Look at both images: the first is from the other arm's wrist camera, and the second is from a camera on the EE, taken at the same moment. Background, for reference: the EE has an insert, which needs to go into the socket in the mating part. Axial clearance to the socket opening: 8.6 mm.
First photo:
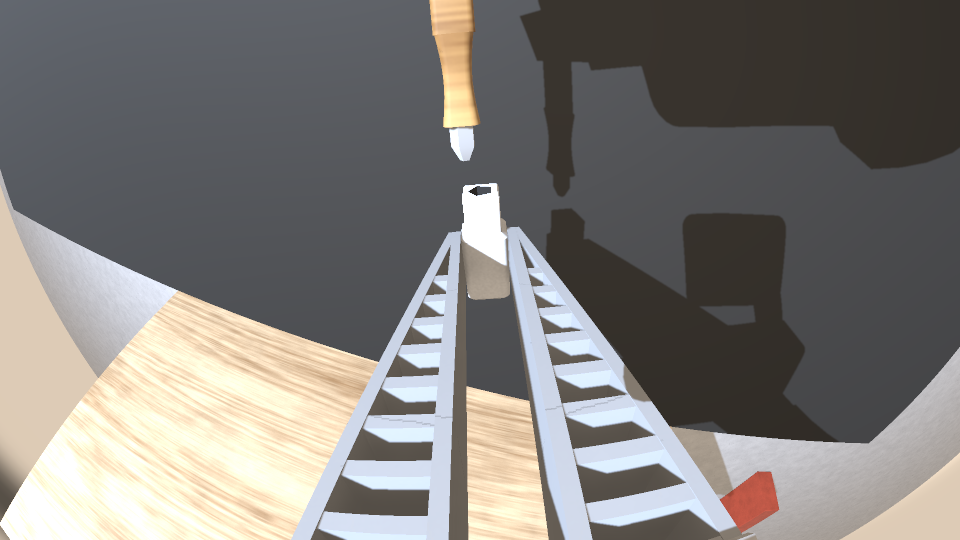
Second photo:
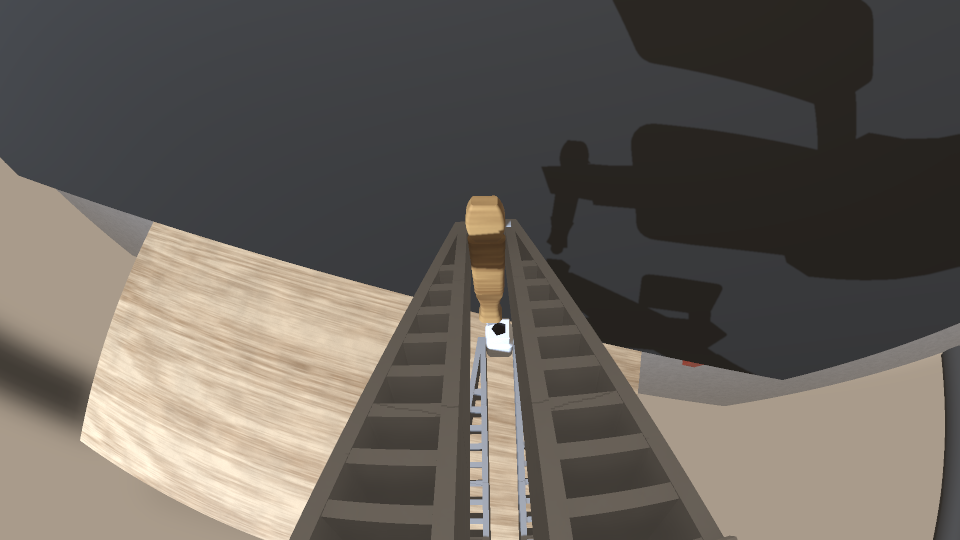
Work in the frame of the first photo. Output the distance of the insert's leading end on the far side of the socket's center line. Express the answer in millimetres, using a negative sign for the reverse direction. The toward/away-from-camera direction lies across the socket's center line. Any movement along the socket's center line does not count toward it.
0.6
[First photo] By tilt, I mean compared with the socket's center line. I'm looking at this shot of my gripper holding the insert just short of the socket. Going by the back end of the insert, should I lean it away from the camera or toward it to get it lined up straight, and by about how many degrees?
Toward the camera, 3.2°
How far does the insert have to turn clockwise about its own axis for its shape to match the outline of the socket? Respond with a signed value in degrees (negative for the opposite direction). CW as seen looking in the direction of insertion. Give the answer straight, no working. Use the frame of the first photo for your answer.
0.2
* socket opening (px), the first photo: (480, 190)
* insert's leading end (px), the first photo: (465, 159)
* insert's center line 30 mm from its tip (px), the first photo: (454, 38)
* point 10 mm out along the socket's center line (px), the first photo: (477, 153)
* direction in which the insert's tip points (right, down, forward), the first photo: [0.07, 0.84, 0.53]
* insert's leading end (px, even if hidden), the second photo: (491, 321)
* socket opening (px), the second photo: (499, 328)
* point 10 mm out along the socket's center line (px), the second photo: (498, 321)
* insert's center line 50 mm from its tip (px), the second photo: (487, 262)
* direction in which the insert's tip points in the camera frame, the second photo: [0.04, 0.46, 0.89]
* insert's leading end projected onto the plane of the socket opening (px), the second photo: (491, 327)
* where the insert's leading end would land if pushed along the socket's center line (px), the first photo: (468, 190)
